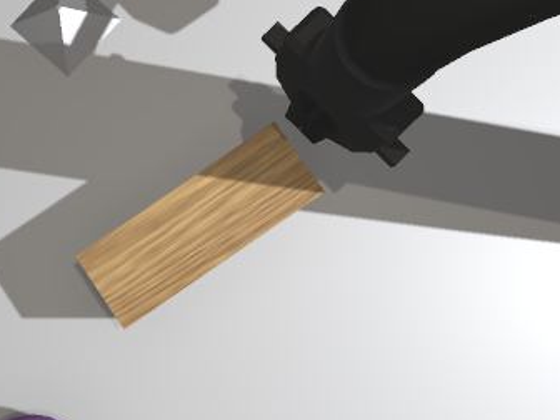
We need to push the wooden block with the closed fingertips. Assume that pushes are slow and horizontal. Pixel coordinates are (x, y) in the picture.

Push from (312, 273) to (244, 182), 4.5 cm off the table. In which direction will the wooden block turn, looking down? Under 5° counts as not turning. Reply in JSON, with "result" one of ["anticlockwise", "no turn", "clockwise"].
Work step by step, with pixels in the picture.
In the picture, it goes mostly up.
The center of mass is at (197, 228).
The push's line passes right of the center of mass.
Pushing up, right of the center of mass, turns it counterclockwise.
Answer: {"result": "anticlockwise"}
